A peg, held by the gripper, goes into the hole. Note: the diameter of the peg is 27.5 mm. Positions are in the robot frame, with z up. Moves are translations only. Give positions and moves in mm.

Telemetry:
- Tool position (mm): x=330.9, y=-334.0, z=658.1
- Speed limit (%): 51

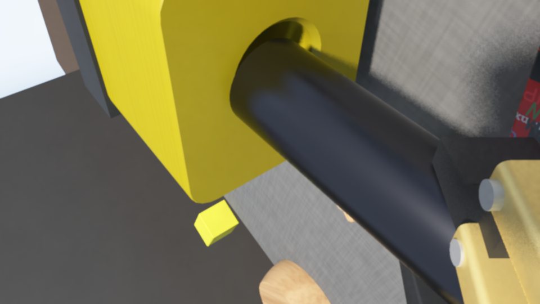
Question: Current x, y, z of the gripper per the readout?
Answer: x=330.9, y=-334.0, z=658.1
